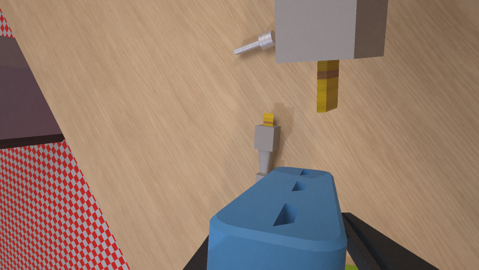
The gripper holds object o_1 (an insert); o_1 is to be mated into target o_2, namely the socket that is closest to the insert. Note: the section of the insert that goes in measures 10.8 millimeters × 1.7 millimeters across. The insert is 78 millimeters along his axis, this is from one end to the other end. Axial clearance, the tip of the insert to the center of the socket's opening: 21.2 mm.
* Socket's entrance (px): (299, 186)
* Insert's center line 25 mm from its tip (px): (331, 9)
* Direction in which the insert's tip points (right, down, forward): [0.06, 0.96, 0.27]
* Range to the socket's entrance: 7.4 cm
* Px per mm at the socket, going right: 3.8
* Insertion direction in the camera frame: [-0.06, 1.00, 0.05]
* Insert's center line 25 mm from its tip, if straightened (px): (336, 16)
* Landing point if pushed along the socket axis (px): (322, 186)
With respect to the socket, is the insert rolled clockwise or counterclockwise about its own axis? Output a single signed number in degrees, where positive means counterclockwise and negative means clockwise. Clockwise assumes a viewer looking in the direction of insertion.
-25
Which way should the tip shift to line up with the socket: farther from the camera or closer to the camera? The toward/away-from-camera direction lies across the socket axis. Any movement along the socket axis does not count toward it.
Closer
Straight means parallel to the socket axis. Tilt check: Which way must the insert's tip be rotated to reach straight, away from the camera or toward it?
The tip must be rotated 15° toward the camera.
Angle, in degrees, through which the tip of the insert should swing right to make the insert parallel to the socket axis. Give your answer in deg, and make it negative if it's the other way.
-3
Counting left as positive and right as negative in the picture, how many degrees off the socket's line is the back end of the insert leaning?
3°
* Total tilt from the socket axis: 15 degrees
